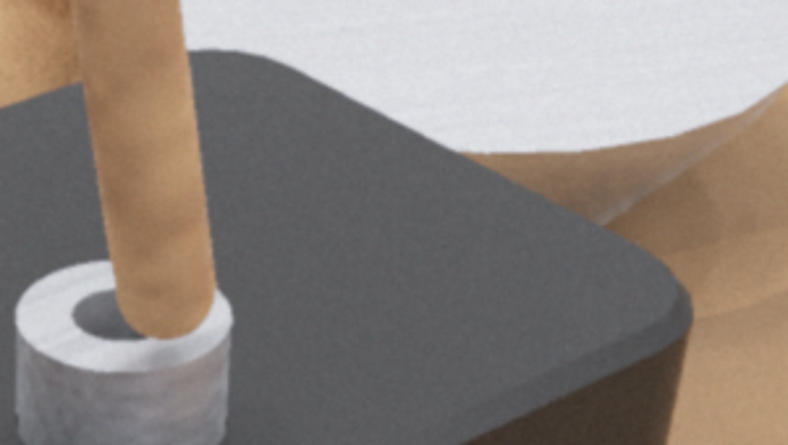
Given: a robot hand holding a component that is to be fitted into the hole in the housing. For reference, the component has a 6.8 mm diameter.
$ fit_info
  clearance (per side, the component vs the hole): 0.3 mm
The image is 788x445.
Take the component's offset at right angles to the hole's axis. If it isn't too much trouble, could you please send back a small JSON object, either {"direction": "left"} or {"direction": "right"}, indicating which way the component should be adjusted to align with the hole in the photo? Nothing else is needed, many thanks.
{"direction": "left"}
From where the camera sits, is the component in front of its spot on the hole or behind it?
in front
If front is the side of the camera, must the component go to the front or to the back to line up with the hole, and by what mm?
To the back, 4.0 mm.
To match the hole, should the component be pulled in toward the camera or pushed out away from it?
Pushed out
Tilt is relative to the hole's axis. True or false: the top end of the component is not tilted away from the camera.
True
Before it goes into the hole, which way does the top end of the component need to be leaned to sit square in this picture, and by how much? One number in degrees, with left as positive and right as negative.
-8°
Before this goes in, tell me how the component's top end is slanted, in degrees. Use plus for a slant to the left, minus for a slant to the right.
+8°
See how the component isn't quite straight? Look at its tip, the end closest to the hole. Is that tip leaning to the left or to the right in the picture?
Right
